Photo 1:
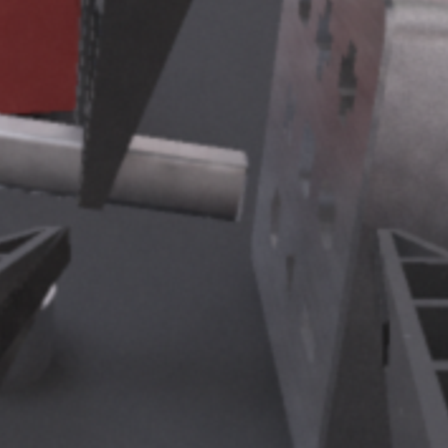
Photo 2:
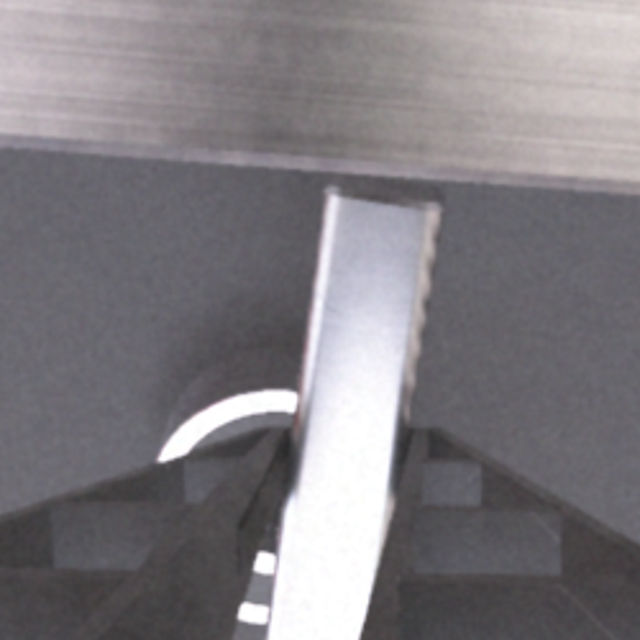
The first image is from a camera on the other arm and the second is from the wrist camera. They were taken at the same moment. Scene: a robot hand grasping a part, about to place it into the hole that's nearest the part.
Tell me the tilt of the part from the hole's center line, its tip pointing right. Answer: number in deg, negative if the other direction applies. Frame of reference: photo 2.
3.8
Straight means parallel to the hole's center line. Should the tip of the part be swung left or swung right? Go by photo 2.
It should be swung left.
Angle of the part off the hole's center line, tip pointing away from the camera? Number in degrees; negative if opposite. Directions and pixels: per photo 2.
3.6
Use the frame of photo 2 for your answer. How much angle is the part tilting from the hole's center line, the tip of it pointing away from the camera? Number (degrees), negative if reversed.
3.6
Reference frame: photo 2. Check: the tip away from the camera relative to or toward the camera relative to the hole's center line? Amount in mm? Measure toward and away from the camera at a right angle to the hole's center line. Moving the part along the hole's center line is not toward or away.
Away, 5.7 mm
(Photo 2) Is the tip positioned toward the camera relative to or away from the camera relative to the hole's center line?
Away
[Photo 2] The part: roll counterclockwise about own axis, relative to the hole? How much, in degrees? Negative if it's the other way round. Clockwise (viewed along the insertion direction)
5.7
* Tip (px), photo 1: (242, 187)
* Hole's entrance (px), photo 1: (306, 159)
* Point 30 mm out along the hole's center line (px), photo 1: (150, 149)
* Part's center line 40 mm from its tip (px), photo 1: (31, 156)
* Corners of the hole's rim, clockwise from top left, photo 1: (305, 115), (316, 141), (306, 204), (297, 176)
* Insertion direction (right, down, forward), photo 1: [0.98, 0.07, 0.18]
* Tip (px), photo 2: (387, 187)
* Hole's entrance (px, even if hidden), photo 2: (372, 69)
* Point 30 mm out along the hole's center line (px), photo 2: (349, 378)
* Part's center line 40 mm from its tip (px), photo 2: (332, 559)
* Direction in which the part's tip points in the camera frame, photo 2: [0.15, -0.95, -0.26]
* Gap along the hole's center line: 12.0 mm
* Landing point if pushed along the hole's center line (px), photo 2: (397, 62)
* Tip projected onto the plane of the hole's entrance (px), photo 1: (304, 191)
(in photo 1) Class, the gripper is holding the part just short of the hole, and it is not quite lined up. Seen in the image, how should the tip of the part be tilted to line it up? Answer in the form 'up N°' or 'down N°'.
up 4.8°
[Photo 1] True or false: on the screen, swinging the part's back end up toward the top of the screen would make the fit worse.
True
